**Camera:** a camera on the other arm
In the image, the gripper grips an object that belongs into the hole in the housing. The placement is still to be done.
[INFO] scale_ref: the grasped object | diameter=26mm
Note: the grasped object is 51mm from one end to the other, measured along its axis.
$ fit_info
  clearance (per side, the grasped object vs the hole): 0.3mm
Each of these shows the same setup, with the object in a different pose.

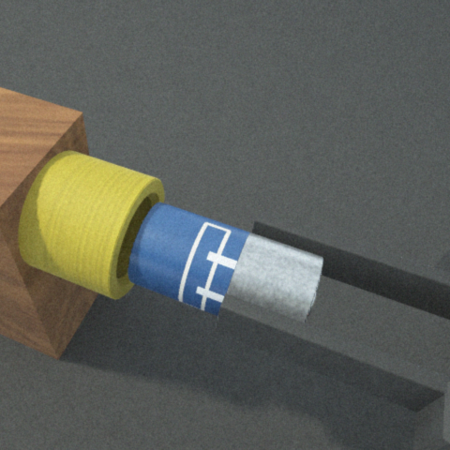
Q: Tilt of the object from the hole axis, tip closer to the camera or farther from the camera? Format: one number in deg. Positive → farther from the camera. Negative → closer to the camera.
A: 0
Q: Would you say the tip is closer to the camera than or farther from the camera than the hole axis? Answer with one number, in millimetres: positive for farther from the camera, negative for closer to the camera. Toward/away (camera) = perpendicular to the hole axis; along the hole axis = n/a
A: 0.0
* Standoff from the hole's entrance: 2.3 mm

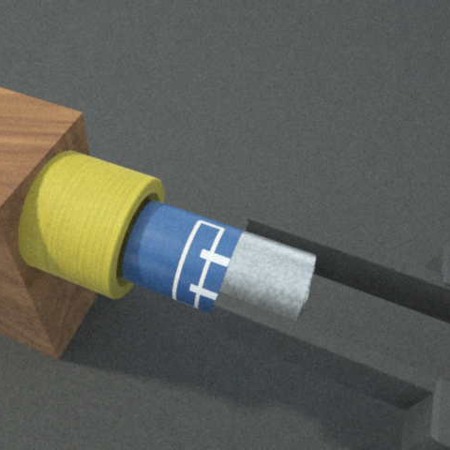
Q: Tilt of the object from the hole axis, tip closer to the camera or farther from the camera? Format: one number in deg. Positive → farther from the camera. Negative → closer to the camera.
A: 0
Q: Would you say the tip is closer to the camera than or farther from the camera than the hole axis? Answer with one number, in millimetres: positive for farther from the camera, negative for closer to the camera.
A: 0.0
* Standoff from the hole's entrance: 0.4 mm

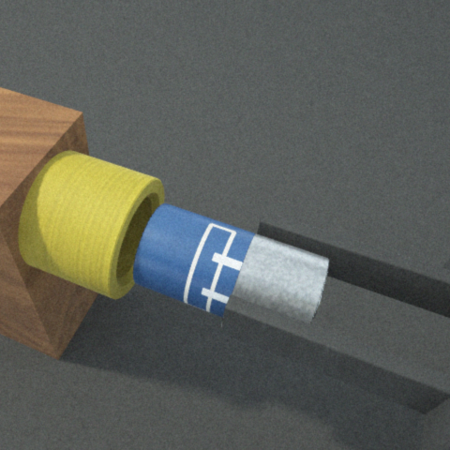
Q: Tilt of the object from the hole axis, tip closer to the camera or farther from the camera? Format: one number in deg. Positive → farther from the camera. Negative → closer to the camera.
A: 0
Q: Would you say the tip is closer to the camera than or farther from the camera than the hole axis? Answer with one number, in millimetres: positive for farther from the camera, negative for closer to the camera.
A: 0.1
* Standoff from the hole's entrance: 3.8 mm

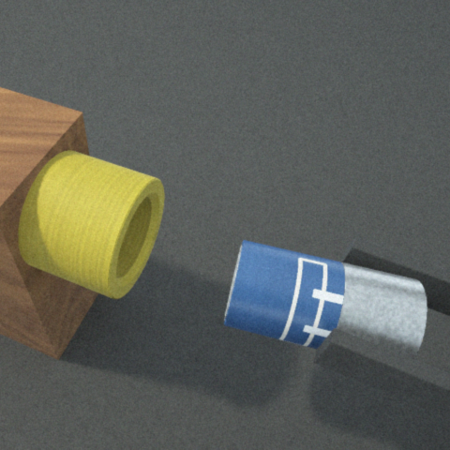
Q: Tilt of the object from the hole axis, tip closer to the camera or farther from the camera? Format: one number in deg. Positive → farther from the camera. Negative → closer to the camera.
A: -5
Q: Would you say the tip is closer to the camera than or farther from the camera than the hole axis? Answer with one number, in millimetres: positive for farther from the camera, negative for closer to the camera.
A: 3.8
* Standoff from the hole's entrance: 30.7 mm

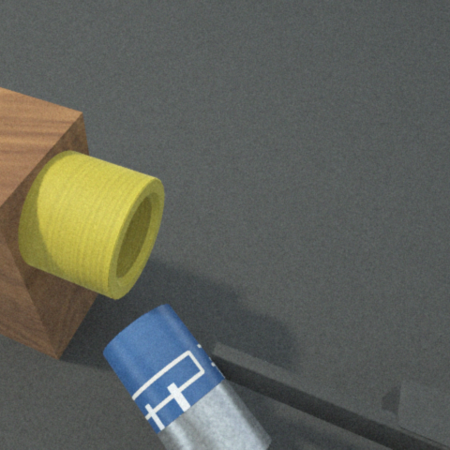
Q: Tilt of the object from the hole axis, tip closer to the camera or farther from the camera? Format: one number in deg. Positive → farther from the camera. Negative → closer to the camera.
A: 3
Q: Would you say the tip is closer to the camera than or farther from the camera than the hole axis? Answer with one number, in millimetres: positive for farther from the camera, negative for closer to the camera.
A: 12.4
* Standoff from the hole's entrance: 6.5 mm

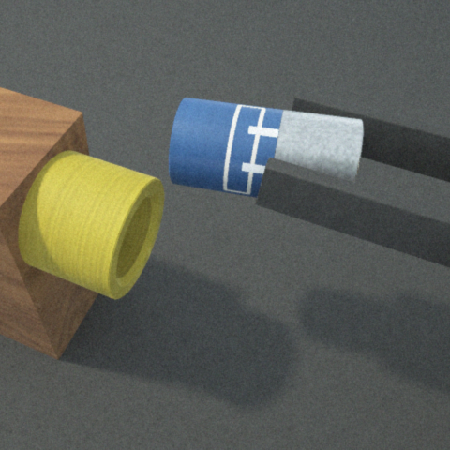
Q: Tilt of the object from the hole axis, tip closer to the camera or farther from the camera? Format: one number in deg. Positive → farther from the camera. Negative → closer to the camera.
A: -2
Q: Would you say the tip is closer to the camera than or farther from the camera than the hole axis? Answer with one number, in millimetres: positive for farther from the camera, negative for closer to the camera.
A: 1.3
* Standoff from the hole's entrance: 1.9 mm

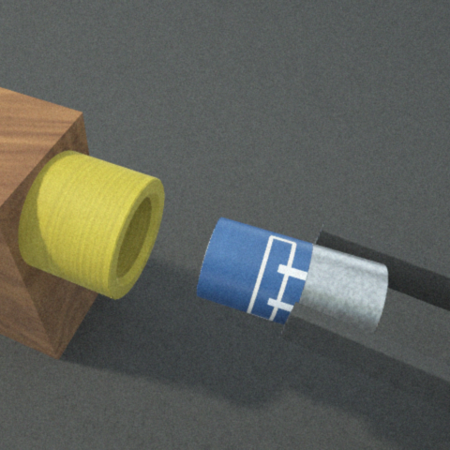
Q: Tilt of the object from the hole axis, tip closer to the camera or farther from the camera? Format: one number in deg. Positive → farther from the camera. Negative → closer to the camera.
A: -2
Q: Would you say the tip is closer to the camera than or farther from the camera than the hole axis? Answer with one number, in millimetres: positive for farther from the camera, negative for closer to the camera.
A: 9.0
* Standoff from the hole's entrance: 20.6 mm

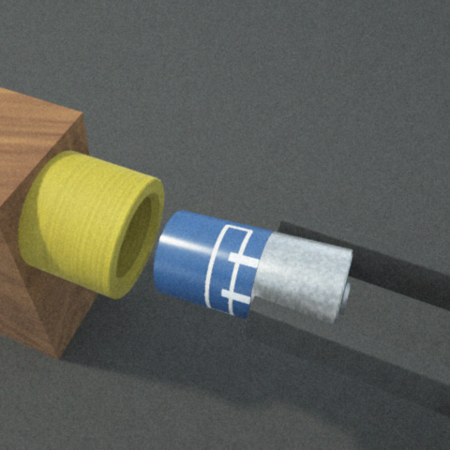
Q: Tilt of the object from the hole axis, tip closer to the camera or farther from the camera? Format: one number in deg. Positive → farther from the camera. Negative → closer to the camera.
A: 9
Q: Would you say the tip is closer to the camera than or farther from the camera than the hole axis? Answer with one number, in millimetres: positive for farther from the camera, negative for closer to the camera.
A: 2.5
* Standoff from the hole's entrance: 10.4 mm
